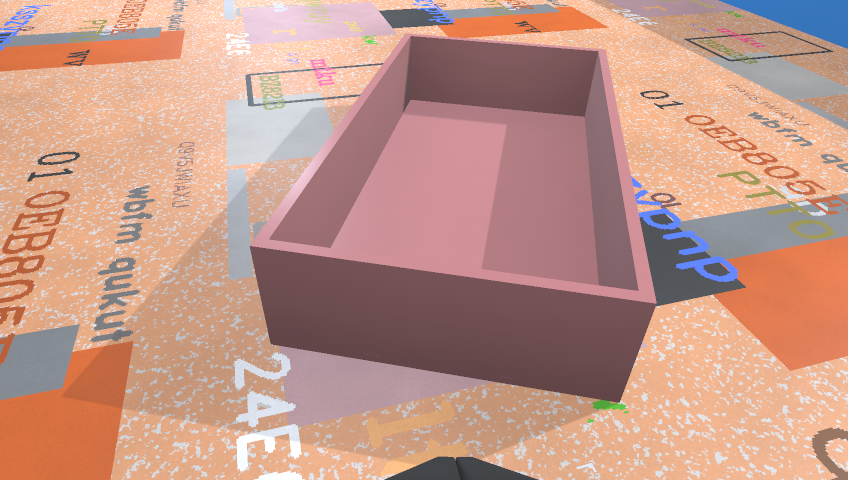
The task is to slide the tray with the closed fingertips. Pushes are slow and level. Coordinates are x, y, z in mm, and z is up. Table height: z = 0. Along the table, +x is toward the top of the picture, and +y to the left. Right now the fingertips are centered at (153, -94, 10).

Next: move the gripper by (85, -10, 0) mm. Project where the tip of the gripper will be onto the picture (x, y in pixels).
(471, 252)

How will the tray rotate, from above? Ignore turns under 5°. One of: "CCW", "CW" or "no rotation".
no rotation

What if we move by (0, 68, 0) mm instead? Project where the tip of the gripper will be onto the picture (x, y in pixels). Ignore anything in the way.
(176, 463)

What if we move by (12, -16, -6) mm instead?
(512, 438)

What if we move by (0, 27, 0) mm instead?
(343, 465)

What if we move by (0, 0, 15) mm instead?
(458, 431)
